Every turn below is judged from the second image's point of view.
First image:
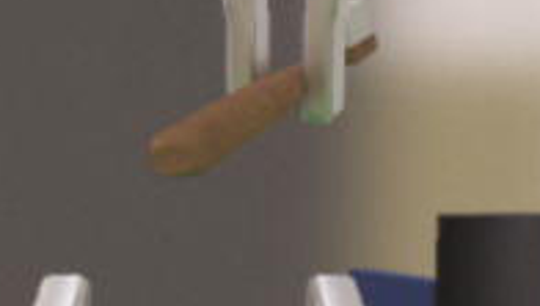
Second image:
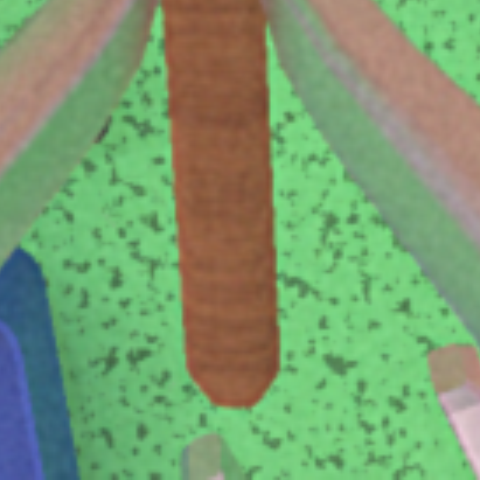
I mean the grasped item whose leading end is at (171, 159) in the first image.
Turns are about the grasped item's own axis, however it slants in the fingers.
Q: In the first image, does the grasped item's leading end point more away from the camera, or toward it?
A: toward
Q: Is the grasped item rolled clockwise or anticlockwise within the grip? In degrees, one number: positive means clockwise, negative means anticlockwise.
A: +9
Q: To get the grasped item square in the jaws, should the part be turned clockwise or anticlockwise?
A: anticlockwise
